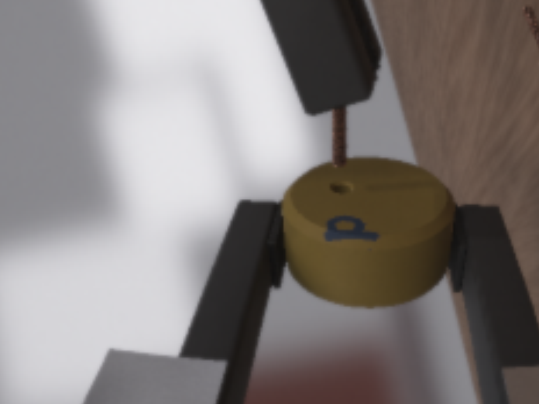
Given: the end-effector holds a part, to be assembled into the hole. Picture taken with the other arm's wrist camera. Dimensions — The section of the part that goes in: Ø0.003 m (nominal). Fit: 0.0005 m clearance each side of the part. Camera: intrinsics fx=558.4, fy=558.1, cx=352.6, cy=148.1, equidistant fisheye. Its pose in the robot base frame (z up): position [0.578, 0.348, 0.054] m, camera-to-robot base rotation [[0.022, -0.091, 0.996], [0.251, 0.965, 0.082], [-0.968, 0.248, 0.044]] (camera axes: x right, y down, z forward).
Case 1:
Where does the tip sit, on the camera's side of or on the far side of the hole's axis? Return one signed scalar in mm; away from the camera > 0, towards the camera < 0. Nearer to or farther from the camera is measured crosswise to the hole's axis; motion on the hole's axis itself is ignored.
-1
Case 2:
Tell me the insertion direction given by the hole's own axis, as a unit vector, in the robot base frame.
[0.35, 0.90, 0.25]
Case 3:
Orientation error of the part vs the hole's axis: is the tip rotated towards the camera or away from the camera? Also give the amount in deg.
0°
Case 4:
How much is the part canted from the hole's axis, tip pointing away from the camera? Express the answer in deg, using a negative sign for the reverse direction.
0
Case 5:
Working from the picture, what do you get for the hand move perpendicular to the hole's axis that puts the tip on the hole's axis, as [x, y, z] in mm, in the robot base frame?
[1.2, -0.3, -0.5]
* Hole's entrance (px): (341, 187)
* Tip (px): (339, 164)
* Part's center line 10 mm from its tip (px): (339, 118)
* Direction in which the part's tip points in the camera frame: [0.00, 0.90, 0.43]
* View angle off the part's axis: 63°
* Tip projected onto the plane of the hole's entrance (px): (339, 190)
